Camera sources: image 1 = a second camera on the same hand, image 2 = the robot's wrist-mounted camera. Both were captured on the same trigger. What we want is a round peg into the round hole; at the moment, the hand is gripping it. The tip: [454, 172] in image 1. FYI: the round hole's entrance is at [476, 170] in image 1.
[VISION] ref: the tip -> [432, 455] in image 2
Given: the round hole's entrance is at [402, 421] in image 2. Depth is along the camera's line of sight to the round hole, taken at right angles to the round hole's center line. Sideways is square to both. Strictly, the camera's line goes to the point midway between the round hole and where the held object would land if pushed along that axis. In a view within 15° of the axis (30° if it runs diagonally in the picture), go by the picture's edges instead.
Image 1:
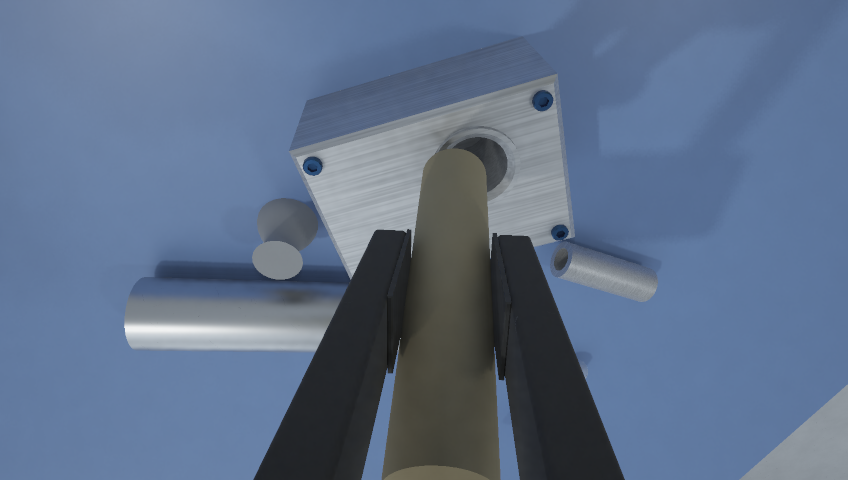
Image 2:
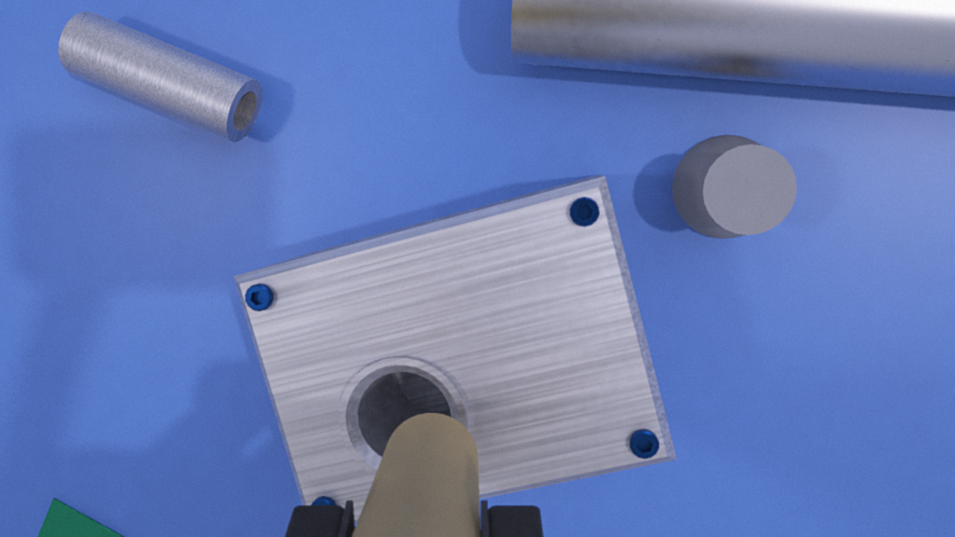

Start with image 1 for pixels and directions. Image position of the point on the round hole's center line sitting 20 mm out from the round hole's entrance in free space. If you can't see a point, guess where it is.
[487, 205]
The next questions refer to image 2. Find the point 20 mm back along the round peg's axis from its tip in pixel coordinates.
[425, 492]
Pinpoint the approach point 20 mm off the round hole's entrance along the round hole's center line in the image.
[376, 459]
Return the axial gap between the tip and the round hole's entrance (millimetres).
7.9
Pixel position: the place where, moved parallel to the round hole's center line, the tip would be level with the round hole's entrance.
[439, 441]
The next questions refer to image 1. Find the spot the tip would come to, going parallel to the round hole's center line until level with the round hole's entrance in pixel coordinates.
[451, 160]
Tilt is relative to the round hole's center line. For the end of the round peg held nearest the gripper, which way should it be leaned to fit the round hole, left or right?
right
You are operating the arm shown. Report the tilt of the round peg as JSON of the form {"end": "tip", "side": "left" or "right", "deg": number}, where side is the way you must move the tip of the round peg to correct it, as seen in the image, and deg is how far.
{"end": "tip", "side": "left", "deg": 9}
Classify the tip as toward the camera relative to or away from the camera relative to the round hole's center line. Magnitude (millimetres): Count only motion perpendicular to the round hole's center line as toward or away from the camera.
5.9 mm toward
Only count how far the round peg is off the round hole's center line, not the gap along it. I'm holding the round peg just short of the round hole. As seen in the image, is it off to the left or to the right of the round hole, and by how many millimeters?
To the left, 6.3 mm
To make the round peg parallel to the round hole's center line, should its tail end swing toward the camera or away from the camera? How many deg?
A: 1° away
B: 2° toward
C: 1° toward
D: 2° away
B
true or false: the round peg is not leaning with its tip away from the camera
true
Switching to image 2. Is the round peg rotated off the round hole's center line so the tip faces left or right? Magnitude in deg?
5° left
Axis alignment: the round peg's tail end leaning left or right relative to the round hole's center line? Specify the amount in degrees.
5° right
